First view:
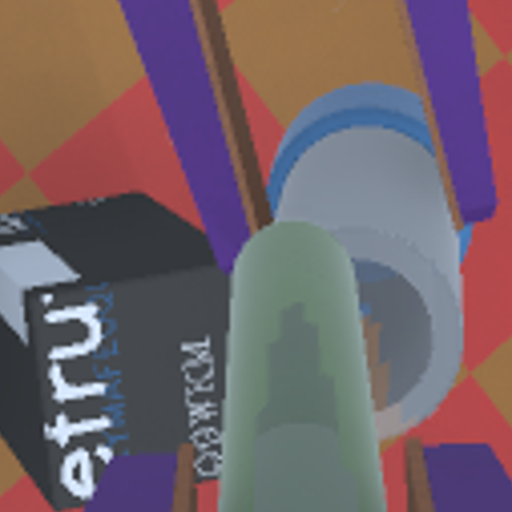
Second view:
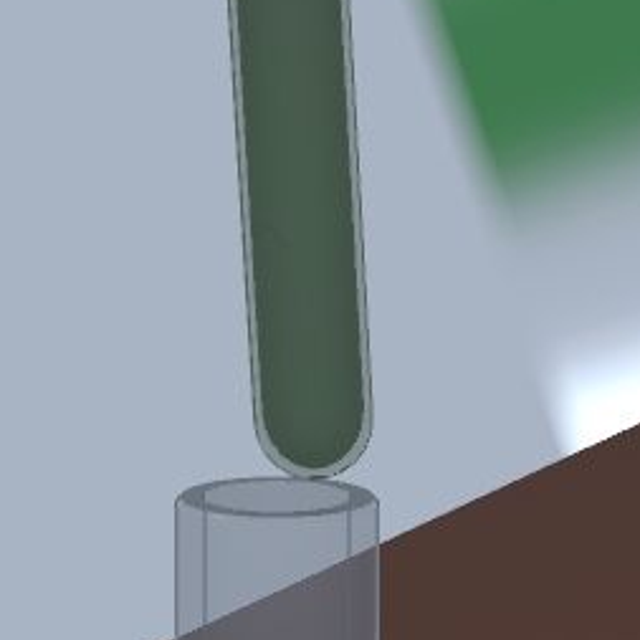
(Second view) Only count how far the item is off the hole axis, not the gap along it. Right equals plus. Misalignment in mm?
3 mm

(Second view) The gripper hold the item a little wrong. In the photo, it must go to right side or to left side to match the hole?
Left side

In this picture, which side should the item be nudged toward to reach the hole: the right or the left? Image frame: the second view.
It should be nudged toward the left.

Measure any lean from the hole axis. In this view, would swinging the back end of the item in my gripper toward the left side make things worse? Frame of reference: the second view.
Yes

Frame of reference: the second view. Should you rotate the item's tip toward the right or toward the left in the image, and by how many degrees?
Toward the left, 3°

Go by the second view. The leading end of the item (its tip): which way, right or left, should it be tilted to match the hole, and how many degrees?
Left, 3°

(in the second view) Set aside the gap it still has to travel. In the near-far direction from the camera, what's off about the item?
It's too near the camera.

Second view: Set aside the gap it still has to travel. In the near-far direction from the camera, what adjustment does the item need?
Move it farther from the camera.

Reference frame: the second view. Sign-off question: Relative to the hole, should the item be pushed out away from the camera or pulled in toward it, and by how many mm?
Out away from the camera, 7 mm
